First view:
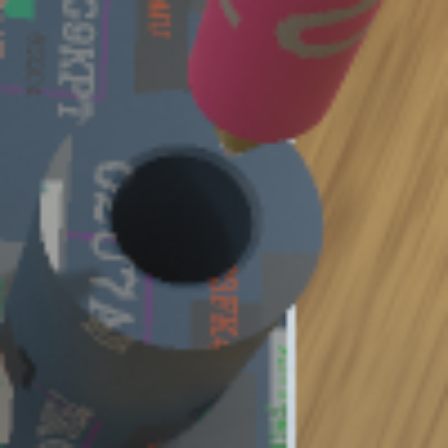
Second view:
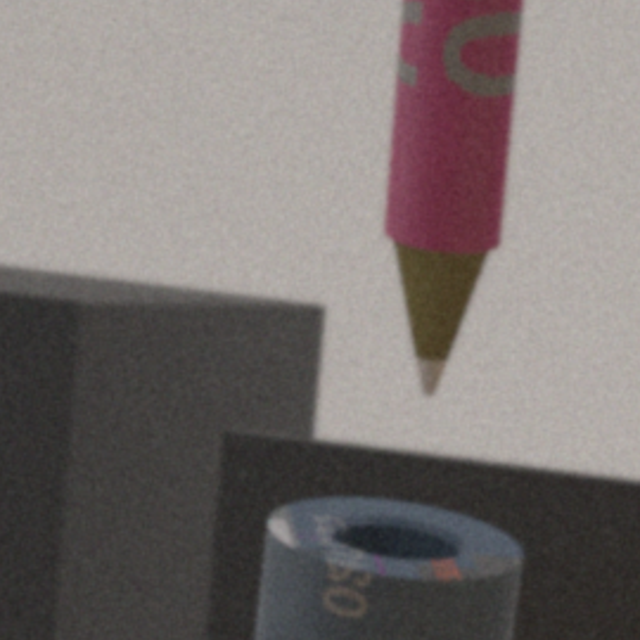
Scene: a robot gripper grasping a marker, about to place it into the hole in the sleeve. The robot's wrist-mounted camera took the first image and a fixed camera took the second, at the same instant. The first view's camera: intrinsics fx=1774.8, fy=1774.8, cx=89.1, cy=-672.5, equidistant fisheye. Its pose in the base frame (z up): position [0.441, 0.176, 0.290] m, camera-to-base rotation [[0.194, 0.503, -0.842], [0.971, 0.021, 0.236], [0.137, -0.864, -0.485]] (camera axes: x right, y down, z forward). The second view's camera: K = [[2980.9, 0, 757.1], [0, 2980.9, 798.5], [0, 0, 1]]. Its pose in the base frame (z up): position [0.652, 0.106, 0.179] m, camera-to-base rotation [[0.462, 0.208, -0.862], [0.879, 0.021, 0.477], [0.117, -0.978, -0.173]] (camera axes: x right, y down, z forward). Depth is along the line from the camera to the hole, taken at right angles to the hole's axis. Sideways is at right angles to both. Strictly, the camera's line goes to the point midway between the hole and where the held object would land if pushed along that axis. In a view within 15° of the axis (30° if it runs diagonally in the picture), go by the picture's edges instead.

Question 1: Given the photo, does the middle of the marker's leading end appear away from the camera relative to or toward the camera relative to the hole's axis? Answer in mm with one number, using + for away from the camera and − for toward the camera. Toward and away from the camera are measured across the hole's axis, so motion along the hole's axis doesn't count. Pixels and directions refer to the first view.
+1
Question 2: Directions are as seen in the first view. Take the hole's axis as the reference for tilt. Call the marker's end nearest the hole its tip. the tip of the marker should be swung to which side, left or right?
left
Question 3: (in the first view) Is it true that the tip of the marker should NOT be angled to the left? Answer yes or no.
no
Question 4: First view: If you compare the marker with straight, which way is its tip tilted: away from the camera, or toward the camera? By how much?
Away from the camera, 1.8 degrees
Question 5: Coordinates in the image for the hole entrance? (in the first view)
(183, 216)
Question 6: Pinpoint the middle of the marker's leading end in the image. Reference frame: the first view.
(231, 151)
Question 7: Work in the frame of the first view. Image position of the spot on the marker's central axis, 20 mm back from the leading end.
(270, 55)
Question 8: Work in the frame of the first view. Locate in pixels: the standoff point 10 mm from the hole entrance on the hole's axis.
(203, 177)
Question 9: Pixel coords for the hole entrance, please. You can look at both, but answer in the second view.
(396, 537)
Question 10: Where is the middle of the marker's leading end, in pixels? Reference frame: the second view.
(428, 394)
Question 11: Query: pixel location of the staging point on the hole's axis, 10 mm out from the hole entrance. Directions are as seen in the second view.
(408, 446)
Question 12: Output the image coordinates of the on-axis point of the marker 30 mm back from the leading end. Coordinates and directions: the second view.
(454, 104)
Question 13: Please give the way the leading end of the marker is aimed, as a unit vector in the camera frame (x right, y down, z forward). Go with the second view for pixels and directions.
[-0.13, 0.92, 0.38]
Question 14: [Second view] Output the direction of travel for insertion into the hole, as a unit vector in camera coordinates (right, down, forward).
[-0.17, 0.92, 0.36]
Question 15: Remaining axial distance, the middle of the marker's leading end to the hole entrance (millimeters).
16 mm
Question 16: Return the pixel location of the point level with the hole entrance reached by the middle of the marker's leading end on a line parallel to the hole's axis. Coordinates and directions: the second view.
(409, 537)
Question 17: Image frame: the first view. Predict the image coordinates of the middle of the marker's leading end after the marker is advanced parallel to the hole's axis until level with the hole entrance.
(198, 212)
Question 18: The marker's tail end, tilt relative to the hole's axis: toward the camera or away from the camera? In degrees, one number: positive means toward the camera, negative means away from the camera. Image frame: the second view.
+1.3
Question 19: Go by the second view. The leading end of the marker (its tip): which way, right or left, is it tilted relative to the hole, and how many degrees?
Right, 2.4°
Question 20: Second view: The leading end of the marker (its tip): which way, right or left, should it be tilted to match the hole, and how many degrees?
Left, 2.4°
